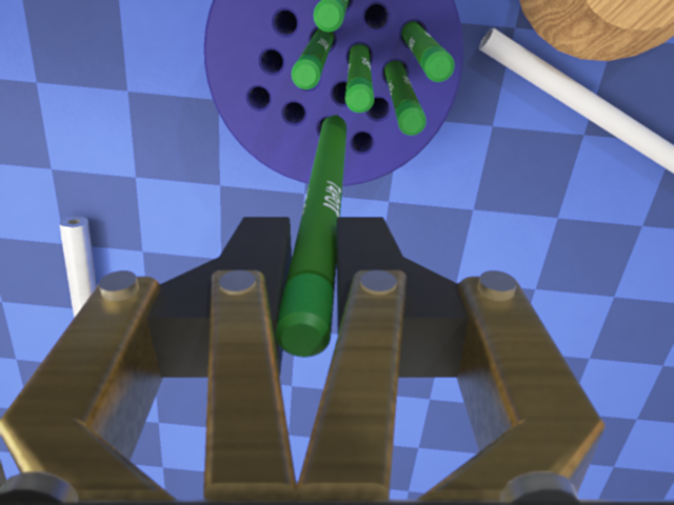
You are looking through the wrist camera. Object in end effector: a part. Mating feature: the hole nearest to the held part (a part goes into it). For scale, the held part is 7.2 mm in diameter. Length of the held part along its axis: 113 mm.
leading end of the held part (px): (336, 115)
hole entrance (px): (343, 93)
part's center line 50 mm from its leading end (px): (328, 169)
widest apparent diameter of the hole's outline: 23 px
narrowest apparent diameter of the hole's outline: 22 px
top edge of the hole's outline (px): (343, 82)
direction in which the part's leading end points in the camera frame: [0.05, -0.47, 0.88]
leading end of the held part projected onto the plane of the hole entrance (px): (340, 88)
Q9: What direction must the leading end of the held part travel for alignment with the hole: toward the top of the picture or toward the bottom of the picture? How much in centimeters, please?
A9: down, 0.18 cm
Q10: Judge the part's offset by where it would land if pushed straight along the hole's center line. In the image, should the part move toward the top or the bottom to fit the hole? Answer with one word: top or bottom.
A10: bottom
